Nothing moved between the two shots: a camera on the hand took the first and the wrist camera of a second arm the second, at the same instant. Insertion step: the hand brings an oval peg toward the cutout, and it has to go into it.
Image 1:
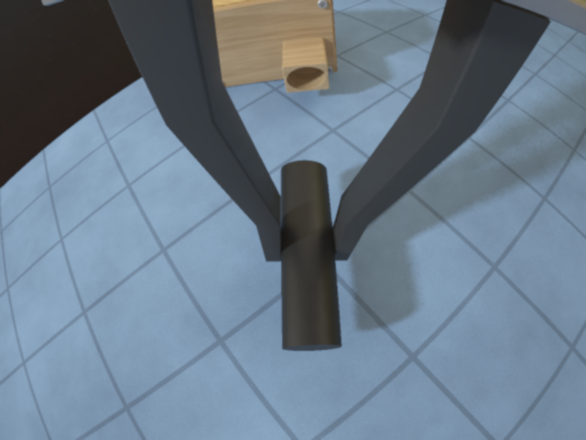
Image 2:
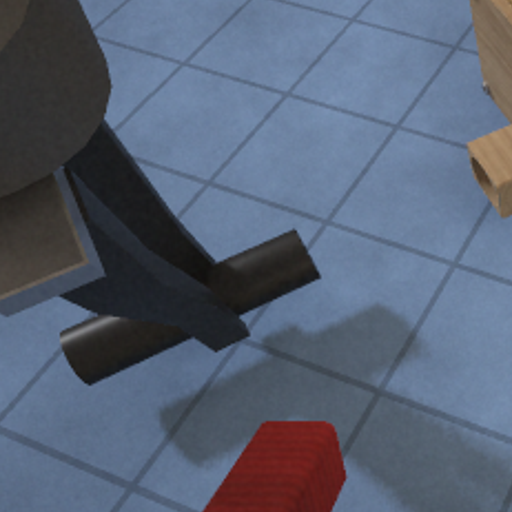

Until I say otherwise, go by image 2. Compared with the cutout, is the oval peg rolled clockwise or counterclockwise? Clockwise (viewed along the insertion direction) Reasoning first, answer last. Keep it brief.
Across its tip, its midline runs from [296, 231] to [320, 276]
Matched to the cutout, that would run from [297, 233] to [318, 273]
So it's rolled about 9° clockwise
Answer: Clockwise
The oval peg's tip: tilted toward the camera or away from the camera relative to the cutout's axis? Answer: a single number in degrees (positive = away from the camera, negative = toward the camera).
1
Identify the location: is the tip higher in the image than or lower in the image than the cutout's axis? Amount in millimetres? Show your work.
Tip at [308, 253], cutout at [484, 181]
Gap along the axis ≈ 69.2 mm
Pushed straight in, it lands at [480, 177]
Its miss has a component of 5.5 px up in the image
Scale that way ≈ 2.66 px/mm
Offset = 5.5 / 2.66 = 2.1 mm
Answer: Higher, 2.1 mm
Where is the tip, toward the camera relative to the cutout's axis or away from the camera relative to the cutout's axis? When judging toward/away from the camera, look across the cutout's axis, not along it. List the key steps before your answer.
Image 2: tip at [308, 253], cutout at [484, 181]
Image 1: tip at [303, 170], cutout at [306, 78]
Let g be the gap along the axis, d the offset away from image 2's camera, and s the offset downward in image 2
s ≈ -2.1 mm
In image 2 it looks 68.3 mm out along the axis: 0.98 g + 0.21 d = 68.3
In image 1 it looks -3.6 mm across the axis (right is positive): -0.61 d + 0.79 s = -3.6
Solving: g = 69.0 mm, d = 3.2 mm
Answer: Away
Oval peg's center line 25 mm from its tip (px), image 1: [306, 217]
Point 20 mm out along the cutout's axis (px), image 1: [307, 99]
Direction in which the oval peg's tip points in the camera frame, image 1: [-0.02, -0.86, 0.50]
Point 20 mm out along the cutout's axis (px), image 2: [436, 202]
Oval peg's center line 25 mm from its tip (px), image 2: [239, 284]
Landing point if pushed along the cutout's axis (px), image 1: [300, 80]
